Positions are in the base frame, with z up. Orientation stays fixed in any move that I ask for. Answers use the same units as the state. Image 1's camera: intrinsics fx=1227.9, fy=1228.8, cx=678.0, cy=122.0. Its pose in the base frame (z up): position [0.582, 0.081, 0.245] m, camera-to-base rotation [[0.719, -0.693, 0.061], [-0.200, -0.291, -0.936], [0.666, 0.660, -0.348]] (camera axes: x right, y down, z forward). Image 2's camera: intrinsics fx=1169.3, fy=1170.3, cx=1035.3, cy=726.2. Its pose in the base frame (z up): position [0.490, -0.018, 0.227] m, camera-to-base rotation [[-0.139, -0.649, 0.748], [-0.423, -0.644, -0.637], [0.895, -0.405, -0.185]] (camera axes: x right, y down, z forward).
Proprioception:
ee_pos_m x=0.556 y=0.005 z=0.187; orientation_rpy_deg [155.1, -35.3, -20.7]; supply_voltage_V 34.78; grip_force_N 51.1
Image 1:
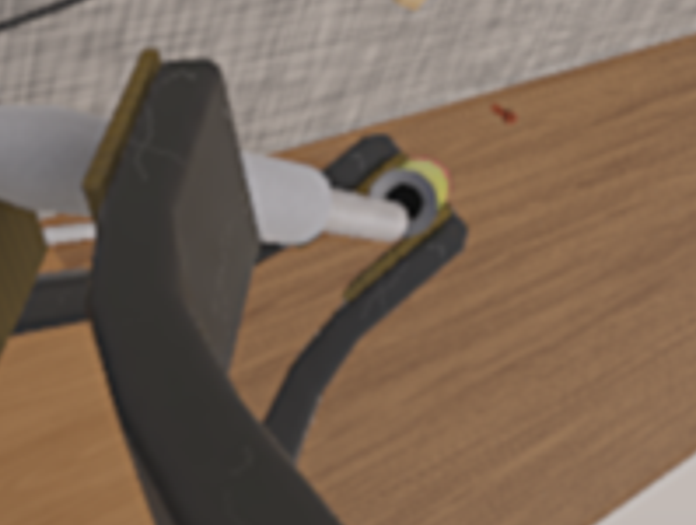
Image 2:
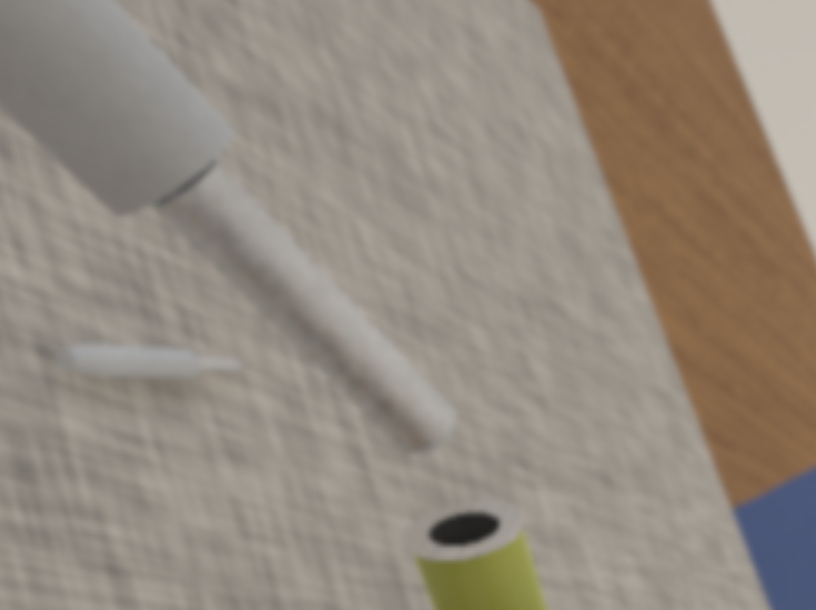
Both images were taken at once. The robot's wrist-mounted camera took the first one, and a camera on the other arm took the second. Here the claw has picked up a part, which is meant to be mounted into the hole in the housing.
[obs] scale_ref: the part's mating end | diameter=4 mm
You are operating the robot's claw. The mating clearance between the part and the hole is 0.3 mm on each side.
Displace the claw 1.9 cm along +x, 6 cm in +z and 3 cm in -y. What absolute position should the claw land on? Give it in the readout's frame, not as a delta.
x=0.575 y=-0.025 z=0.247

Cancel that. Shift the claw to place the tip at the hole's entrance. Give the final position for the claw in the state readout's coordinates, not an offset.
x=0.557 y=-0.001 z=0.183

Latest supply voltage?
34.78 V
